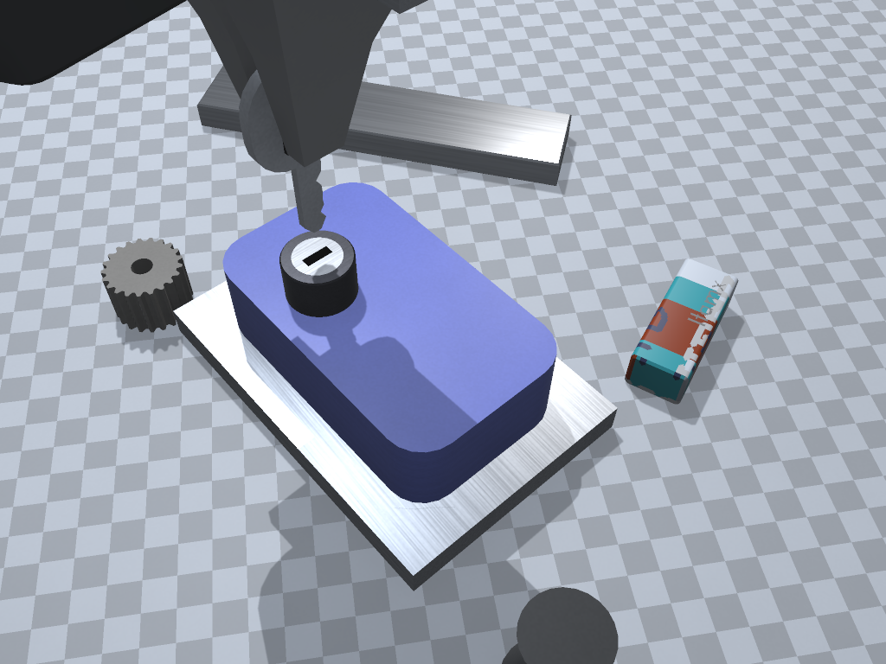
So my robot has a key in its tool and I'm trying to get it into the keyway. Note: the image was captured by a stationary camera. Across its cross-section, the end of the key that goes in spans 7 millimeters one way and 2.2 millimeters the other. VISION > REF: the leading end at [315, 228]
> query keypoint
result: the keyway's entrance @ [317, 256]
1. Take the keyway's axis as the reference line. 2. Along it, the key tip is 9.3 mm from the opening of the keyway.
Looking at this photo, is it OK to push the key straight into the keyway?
Yes. It's lined up and straight, so guide it straight in.
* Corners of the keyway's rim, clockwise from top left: [301, 260], [326, 246], [332, 252], [308, 266]
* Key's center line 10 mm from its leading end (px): [310, 197]
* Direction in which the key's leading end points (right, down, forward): [-0.01, 0.63, 0.78]
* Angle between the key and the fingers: 1.0 degrees
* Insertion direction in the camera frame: [-0.01, 0.62, 0.78]
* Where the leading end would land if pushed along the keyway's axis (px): [318, 254]
